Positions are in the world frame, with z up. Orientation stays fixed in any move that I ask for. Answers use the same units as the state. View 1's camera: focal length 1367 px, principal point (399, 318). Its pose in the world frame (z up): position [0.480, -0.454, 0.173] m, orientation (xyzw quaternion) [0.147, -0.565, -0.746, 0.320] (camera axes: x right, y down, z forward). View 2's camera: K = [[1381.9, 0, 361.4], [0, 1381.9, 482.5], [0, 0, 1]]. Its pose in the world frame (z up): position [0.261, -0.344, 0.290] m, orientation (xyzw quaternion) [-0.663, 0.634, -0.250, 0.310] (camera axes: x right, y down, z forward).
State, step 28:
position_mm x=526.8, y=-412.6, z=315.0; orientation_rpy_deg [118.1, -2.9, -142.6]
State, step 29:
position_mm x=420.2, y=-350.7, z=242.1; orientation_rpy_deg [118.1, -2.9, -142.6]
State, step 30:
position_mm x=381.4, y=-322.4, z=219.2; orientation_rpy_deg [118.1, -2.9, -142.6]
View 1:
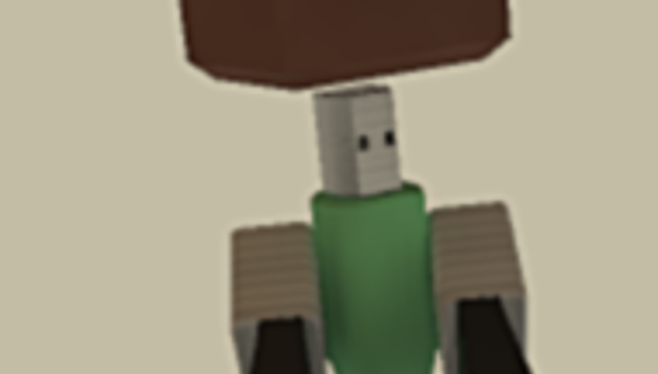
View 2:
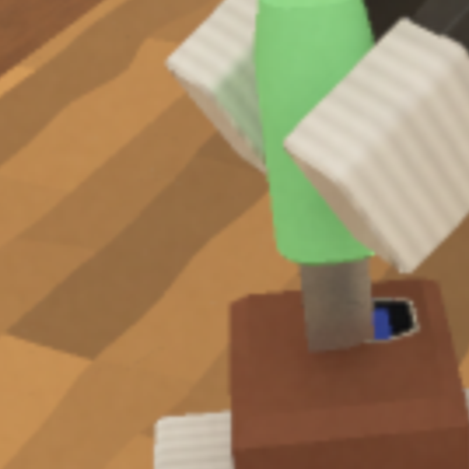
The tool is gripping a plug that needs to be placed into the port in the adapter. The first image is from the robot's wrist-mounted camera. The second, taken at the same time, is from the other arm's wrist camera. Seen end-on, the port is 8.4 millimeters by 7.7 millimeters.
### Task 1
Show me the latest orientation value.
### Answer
[118.1, -2.9, -142.6]
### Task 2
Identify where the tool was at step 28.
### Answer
x=526.8, y=-412.6, z=315.0
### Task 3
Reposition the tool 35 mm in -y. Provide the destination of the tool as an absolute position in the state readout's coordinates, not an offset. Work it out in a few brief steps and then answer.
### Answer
Now at x=381.4, y=-322.4, z=219.2
Move by x=0.0, y=-35.0, z=0.0
x: 381.4 + 0.0 = 381.4
y: -322.4 - 35.0 = -357.4
z: 219.2 + 0.0 = 219.2
Answer: x=381.4, y=-357.4, z=219.2
